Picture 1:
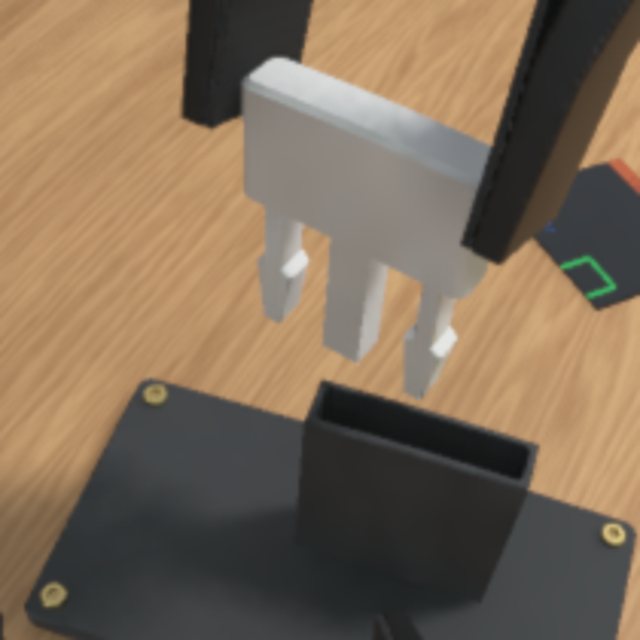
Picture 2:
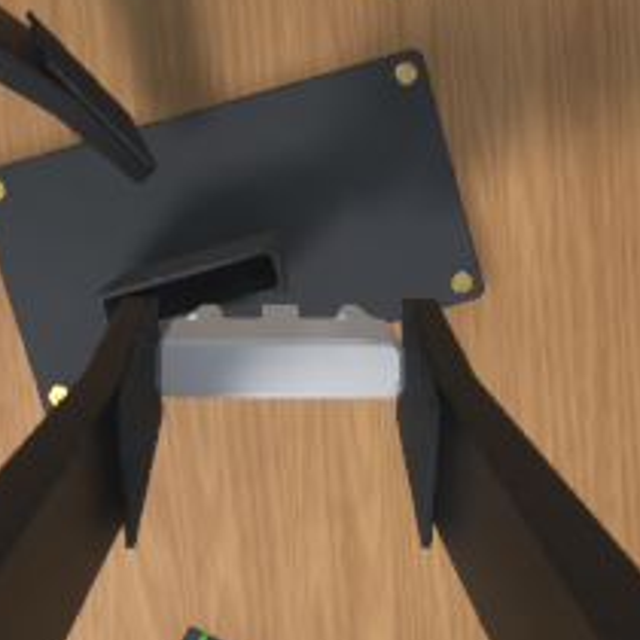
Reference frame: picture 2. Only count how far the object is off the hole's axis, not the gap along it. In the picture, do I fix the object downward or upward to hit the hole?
Fix it upward in the picture.
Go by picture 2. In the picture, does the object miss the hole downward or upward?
It misses downward in the picture.
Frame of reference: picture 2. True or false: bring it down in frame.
False
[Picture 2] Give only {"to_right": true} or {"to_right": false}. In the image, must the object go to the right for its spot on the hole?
{"to_right": false}
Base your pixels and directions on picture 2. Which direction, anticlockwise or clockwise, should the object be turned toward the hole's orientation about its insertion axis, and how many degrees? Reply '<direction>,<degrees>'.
anticlockwise,16
